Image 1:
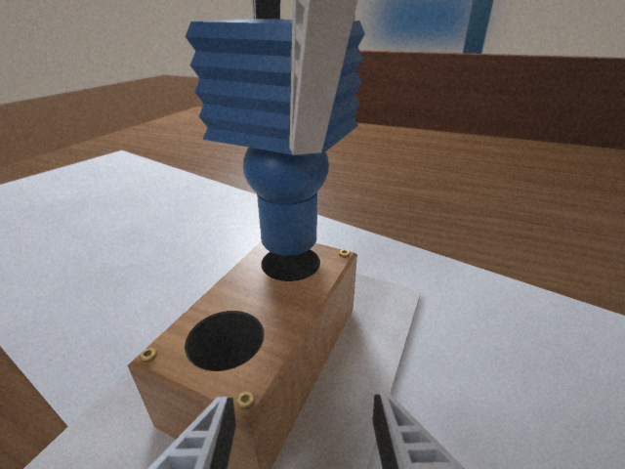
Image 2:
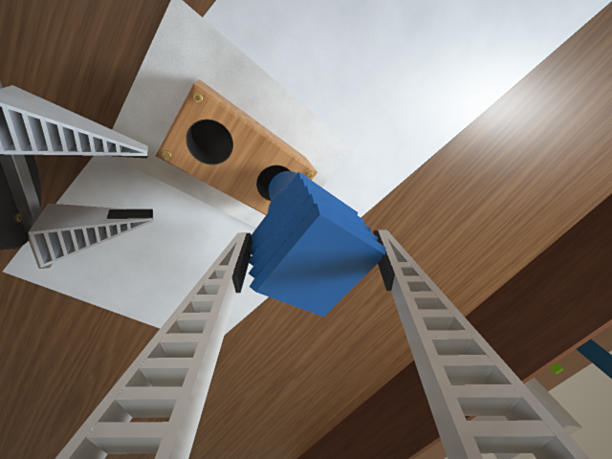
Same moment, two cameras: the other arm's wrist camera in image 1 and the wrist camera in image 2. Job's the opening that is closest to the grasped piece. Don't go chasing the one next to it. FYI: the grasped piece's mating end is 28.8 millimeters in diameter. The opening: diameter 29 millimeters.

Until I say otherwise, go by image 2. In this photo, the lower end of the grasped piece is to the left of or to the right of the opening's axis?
Right

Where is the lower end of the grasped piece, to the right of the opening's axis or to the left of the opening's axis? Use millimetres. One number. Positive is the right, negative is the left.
6.7

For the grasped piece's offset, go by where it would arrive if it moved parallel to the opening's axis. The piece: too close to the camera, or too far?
Too far

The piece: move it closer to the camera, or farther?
Closer

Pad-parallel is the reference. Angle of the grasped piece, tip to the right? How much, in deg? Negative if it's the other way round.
-13
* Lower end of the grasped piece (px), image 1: (289, 240)
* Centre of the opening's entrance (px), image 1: (290, 262)
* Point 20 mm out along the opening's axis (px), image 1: (289, 228)
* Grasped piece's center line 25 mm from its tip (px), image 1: (287, 196)
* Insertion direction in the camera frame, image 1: [0.00, 0.85, 0.53]
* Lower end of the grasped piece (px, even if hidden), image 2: (287, 188)
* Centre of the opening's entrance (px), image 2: (276, 183)
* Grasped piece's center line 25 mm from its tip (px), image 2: (293, 203)
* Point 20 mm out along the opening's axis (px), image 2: (280, 194)
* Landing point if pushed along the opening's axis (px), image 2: (285, 184)
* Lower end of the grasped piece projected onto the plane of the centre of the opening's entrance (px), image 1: (289, 254)

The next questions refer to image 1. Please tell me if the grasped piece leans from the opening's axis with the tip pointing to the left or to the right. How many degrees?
0°

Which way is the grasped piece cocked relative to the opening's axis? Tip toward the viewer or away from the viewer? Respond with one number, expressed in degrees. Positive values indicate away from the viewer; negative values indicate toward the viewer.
1
